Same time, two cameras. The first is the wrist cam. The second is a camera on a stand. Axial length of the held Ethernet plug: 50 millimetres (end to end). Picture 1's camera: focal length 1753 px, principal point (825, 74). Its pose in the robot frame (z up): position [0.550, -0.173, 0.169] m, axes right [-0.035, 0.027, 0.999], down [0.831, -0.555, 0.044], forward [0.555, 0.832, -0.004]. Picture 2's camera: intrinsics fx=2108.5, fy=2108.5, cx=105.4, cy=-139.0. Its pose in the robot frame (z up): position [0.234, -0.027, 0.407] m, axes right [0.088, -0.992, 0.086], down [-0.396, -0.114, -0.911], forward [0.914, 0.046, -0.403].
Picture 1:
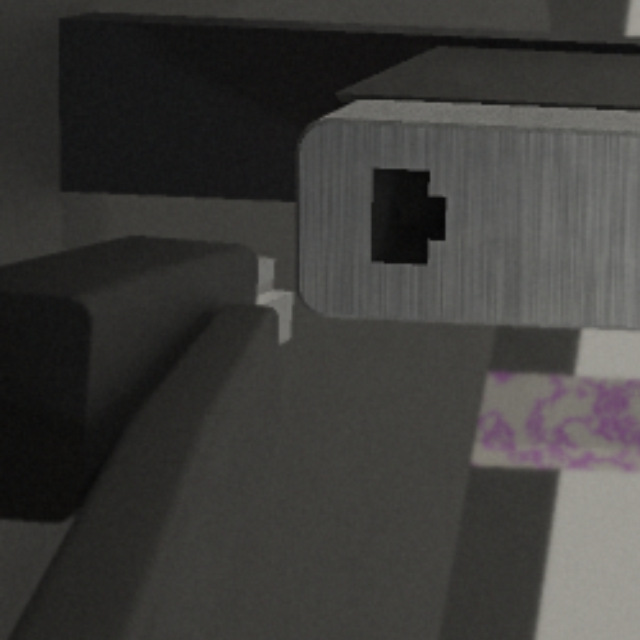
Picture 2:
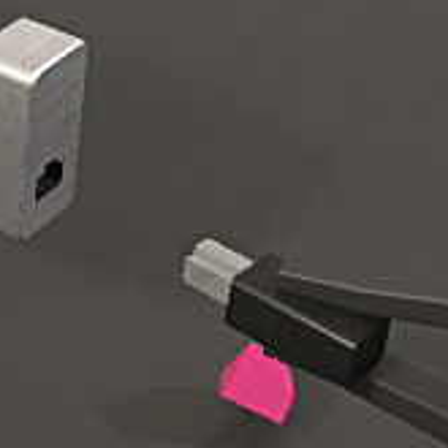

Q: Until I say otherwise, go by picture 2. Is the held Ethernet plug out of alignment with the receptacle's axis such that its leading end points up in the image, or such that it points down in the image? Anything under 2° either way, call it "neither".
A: Up

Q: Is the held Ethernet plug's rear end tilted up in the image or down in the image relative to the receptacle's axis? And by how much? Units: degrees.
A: Down, 5°

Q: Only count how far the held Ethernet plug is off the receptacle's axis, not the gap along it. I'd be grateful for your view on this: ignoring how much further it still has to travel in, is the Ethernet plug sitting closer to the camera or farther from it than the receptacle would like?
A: farther

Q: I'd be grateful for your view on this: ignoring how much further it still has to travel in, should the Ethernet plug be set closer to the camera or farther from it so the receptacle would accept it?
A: closer

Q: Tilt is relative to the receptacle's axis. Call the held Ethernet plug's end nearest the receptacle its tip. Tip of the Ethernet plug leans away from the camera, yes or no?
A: Yes

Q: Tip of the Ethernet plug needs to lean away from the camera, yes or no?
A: No

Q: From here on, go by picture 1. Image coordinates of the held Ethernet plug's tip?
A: (240, 311)

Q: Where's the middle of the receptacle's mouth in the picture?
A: (400, 216)

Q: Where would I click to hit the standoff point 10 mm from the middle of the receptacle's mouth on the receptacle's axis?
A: (379, 232)

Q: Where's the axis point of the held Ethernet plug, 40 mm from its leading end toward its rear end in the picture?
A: (60, 381)

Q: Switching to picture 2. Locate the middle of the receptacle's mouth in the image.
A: (49, 181)

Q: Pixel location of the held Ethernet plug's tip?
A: (197, 260)

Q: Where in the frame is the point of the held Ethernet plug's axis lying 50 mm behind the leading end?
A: (368, 353)

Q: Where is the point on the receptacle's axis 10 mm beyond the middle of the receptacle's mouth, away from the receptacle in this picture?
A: (82, 195)

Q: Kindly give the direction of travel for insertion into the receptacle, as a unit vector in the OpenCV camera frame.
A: [-0.85, -0.28, 0.45]

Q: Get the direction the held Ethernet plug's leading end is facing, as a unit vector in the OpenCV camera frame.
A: [-0.78, -0.34, 0.53]

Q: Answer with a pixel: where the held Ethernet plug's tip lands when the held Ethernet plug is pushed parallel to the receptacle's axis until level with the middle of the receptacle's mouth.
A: (50, 197)

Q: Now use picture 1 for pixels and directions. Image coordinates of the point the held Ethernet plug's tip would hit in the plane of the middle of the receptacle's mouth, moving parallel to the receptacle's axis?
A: (355, 225)

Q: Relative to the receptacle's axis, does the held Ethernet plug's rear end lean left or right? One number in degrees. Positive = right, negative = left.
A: -1

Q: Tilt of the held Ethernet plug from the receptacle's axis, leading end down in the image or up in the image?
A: Down

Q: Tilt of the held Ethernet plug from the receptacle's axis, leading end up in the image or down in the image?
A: Down

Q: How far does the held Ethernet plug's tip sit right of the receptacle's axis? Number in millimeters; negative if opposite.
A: -6

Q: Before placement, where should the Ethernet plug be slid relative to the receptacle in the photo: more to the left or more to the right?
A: It should be slid more to the right.

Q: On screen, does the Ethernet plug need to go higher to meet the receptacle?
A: Yes
